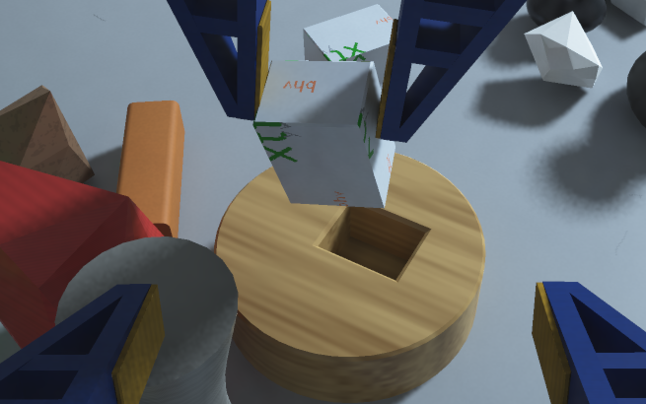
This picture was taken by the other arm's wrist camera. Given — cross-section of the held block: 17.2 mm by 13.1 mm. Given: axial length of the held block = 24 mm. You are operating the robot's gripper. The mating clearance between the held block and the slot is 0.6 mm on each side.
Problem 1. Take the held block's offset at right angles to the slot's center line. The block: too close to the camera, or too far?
Too close
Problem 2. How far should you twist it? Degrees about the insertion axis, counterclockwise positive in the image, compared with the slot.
-18
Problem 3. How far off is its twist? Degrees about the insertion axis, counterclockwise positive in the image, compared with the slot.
+18
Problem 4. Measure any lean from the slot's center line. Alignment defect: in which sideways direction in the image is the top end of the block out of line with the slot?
Left
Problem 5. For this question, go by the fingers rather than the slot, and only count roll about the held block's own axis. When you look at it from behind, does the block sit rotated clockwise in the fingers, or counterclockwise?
clockwise
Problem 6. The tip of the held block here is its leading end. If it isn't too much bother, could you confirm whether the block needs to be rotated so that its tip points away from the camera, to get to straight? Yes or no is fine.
No
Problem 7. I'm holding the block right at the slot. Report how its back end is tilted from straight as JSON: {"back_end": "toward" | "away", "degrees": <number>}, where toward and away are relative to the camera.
{"back_end": "toward", "degrees": 9}
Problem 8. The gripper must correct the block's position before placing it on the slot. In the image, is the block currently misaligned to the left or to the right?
To the left
